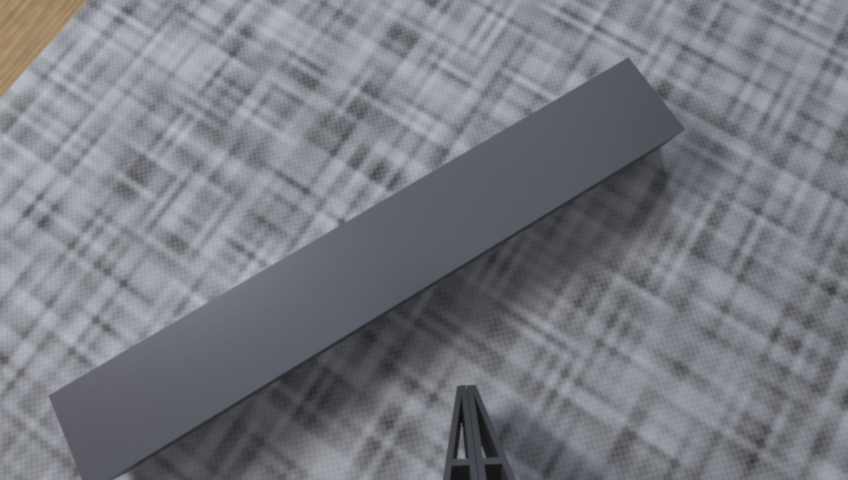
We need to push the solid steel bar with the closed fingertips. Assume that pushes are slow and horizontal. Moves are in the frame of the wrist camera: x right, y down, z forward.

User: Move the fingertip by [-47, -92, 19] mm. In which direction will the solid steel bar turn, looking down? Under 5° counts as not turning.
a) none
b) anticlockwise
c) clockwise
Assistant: b

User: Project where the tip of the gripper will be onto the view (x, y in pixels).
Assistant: [341, 144]

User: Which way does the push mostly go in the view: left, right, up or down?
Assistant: up

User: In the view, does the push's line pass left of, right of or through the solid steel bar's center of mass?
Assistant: Right of it

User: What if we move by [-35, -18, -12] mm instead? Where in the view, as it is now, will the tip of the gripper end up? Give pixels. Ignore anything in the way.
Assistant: [357, 356]
